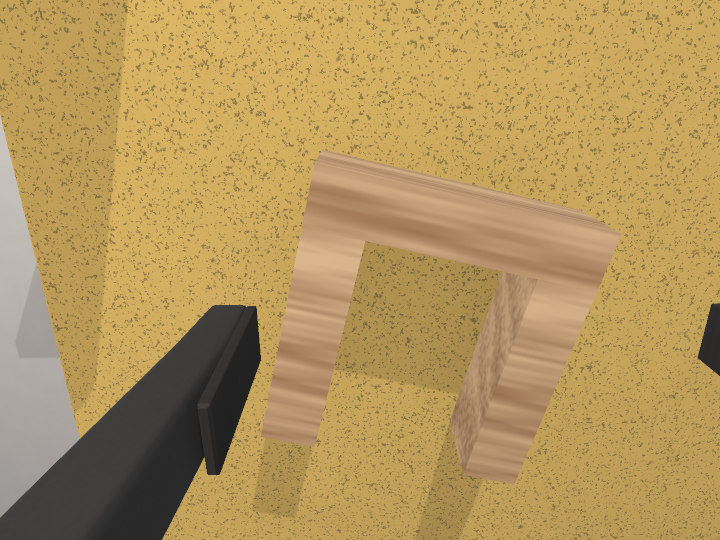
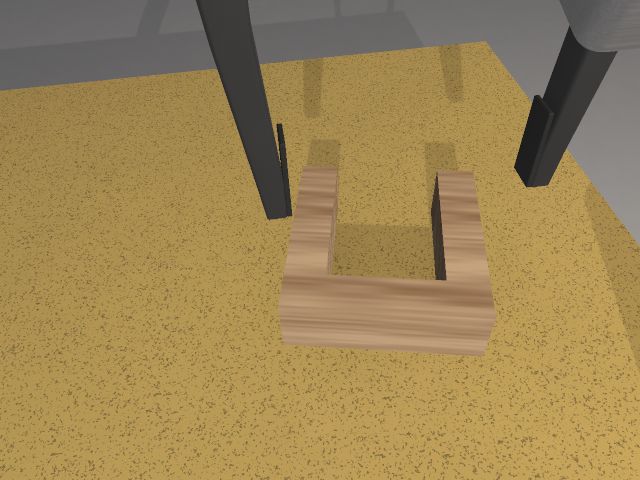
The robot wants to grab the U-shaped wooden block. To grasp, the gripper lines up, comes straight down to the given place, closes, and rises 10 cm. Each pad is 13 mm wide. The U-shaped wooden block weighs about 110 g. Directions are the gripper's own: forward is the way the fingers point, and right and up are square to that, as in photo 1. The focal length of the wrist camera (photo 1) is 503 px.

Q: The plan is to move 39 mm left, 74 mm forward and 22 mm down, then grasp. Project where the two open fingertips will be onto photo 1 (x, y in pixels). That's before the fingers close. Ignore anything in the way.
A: (196, 294) and (456, 292)

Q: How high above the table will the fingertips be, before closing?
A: 20 mm

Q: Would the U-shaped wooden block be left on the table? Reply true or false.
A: false

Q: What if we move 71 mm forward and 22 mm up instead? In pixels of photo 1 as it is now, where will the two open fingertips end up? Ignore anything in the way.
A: (294, 175) and (582, 173)
